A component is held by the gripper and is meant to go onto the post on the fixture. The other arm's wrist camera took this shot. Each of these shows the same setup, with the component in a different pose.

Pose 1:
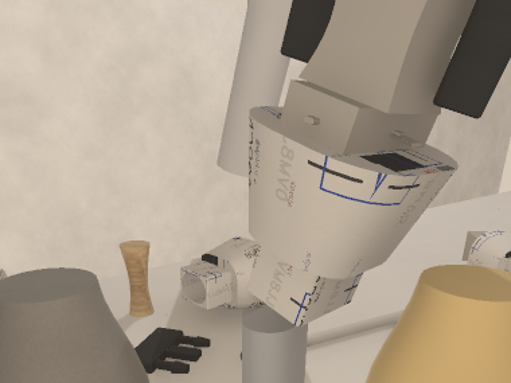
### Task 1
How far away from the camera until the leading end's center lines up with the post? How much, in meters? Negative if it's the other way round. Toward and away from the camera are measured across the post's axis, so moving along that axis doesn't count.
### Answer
0.002

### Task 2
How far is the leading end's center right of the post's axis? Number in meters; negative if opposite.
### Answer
0.007

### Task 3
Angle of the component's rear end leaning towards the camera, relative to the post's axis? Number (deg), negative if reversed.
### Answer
9.8

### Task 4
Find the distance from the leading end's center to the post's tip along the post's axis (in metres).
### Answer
0.009

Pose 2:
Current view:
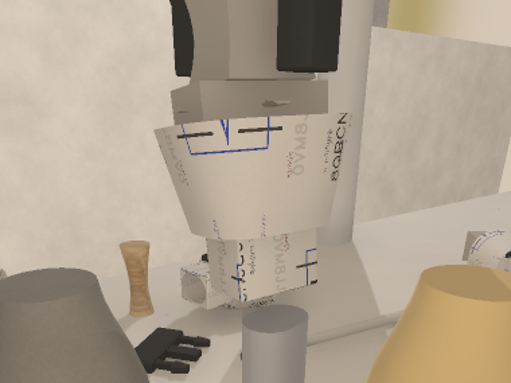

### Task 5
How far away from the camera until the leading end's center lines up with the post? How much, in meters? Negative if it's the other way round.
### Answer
-0.004

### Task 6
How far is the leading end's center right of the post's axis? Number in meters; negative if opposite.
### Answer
-0.004

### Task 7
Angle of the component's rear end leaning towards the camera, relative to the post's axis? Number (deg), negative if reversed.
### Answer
-3.9

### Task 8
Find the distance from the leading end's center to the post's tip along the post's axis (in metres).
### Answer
0.009

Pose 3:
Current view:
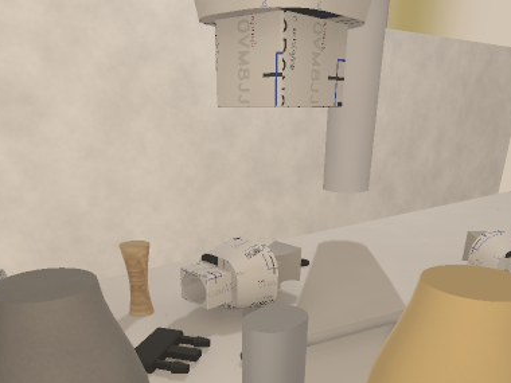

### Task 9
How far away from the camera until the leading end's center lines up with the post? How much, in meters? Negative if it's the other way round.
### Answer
0.000

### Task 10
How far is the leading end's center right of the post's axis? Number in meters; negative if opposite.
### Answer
0.000

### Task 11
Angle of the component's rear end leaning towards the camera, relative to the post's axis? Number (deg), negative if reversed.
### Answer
0.0

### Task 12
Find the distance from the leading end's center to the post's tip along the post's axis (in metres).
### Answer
0.061

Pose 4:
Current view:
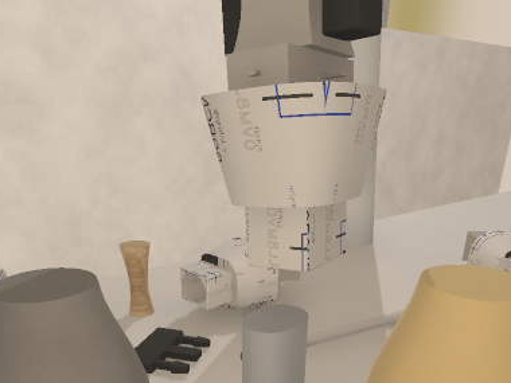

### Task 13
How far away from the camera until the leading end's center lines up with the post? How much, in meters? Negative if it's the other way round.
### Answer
-0.010

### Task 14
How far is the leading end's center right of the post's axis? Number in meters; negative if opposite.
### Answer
0.007

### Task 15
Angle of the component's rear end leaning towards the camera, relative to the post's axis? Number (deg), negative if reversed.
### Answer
-4.2

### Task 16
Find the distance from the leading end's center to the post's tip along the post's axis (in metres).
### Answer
0.017

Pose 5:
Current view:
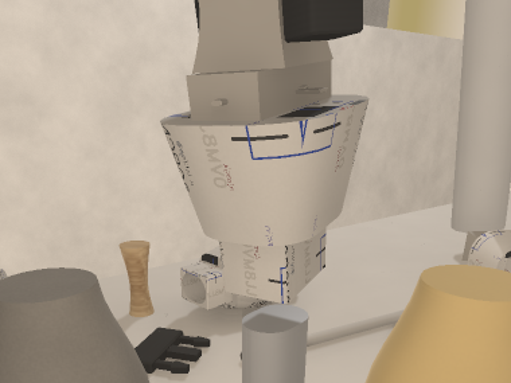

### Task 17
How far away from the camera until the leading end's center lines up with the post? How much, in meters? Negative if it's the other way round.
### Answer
0.000

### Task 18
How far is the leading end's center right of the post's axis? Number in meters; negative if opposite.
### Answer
0.000

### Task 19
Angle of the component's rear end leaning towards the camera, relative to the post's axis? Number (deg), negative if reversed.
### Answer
6.0

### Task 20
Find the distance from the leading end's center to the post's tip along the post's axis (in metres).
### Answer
0.013

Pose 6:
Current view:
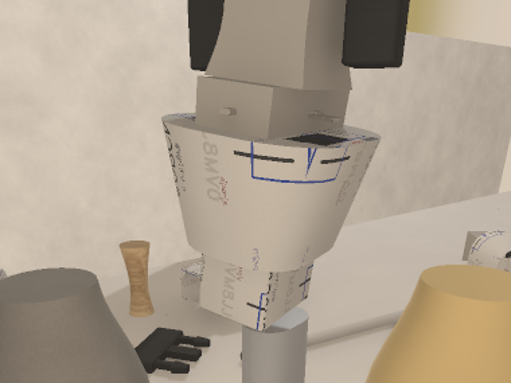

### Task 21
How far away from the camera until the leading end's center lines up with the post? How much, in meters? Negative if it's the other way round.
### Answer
0.009

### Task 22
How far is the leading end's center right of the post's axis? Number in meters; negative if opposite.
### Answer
-0.006

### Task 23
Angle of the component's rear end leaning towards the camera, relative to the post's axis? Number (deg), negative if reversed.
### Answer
4.8

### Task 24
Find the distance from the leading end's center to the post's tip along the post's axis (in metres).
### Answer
0.009

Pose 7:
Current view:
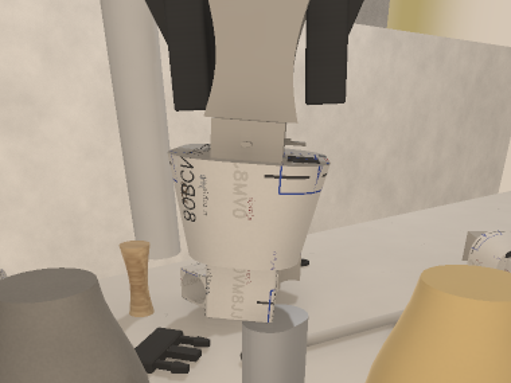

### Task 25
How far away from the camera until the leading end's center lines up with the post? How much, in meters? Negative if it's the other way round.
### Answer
-0.010

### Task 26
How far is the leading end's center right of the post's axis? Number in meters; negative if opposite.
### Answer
-0.011

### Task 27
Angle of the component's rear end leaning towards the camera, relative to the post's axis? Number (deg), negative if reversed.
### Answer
0.1

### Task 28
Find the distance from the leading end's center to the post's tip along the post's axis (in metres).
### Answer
0.001

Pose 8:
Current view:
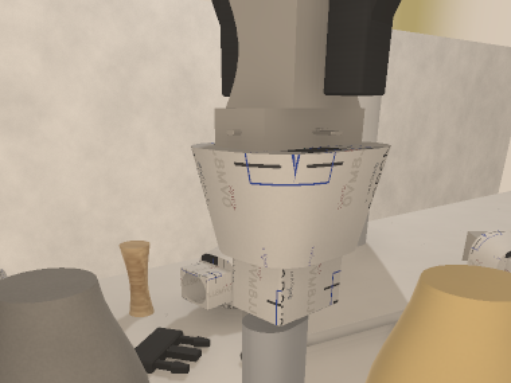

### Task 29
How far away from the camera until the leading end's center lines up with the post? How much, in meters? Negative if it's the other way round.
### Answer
-0.003

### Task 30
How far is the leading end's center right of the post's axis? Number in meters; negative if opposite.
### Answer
0.003

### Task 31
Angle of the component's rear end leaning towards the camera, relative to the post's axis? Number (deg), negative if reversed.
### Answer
0.0

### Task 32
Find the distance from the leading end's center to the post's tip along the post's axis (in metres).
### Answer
0.004
